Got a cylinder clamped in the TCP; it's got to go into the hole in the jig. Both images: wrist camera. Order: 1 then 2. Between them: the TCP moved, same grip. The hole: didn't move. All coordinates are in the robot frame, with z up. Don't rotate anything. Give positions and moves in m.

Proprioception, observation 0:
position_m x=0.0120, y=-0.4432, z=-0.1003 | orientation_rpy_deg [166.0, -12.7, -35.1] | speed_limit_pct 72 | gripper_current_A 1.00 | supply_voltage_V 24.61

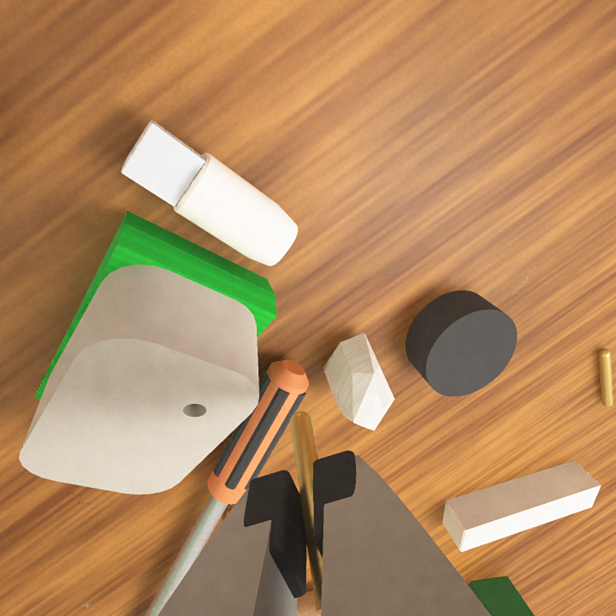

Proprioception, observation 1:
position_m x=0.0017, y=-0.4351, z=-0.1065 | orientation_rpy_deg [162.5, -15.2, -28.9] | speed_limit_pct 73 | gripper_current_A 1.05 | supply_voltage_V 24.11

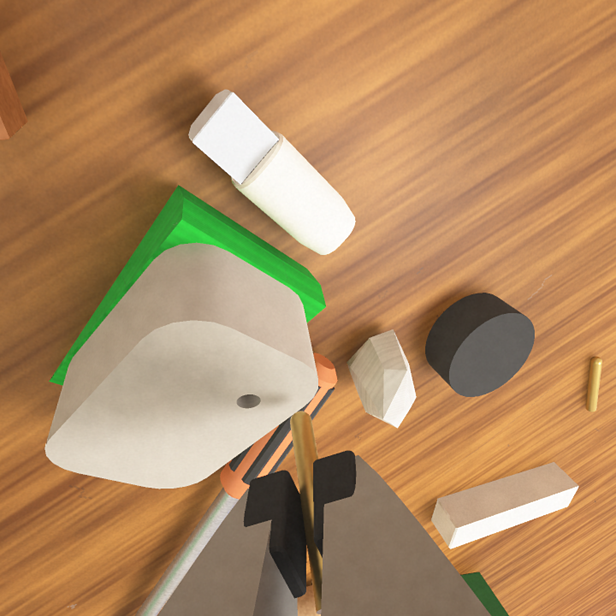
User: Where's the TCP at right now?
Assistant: x=0.0017, y=-0.4351, z=-0.1065
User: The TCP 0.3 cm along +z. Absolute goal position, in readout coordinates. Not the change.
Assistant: x=0.0017, y=-0.4351, z=-0.1035
